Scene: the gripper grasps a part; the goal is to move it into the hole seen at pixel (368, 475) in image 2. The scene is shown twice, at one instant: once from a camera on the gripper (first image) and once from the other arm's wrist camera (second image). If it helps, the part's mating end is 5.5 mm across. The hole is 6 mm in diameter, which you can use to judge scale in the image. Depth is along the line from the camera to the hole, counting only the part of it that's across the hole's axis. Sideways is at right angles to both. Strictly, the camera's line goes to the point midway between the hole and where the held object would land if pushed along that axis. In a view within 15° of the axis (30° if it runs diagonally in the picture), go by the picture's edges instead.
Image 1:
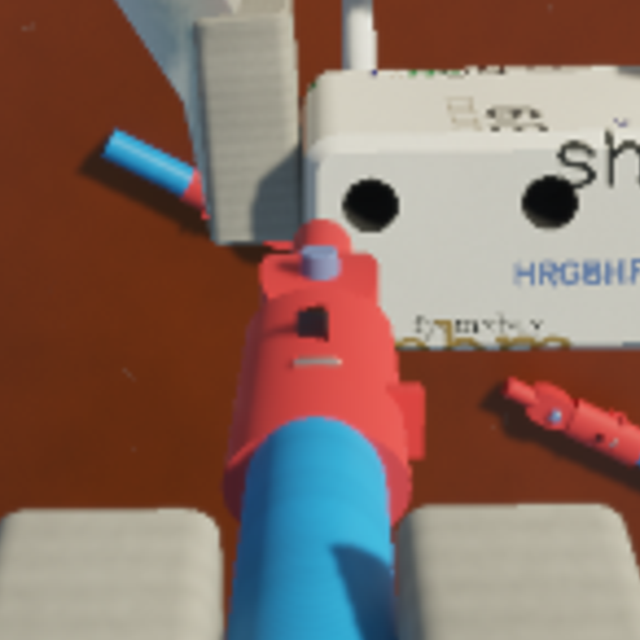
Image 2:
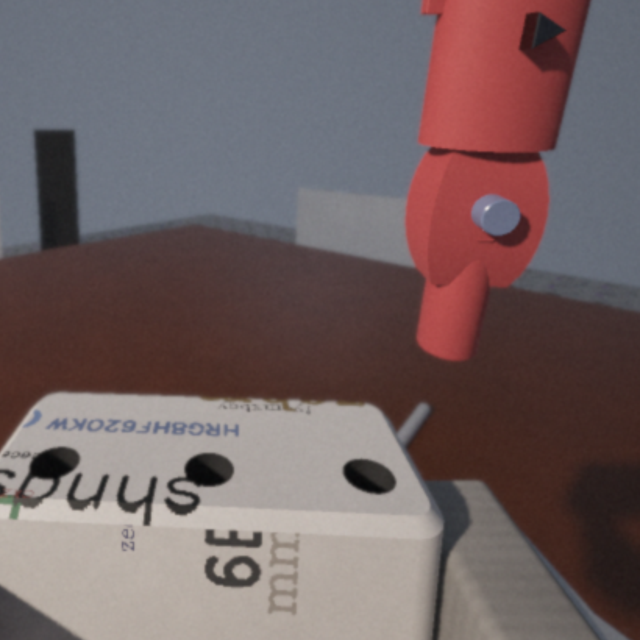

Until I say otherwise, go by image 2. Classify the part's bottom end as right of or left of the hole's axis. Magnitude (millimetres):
right, 6.5 mm
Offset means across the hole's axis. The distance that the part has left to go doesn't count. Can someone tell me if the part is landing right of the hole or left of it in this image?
It's landing right of it.
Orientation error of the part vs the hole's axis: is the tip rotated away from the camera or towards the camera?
away
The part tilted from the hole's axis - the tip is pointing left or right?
left
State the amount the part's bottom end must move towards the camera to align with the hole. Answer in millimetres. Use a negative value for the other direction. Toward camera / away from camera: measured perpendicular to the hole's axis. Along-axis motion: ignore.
-2.3
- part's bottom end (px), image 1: [321, 248]
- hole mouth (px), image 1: [370, 205]
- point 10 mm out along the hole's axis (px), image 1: [375, 250]
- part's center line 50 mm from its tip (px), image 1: [314, 552]
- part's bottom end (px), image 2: [445, 345]
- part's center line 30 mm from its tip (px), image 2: [507, 27]
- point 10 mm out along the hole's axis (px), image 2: [374, 397]
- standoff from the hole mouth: 18.6 mm
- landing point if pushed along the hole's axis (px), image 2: [430, 507]
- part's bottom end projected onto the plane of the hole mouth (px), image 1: [320, 165]
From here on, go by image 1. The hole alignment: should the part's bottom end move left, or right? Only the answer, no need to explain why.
right
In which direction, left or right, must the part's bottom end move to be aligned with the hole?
right
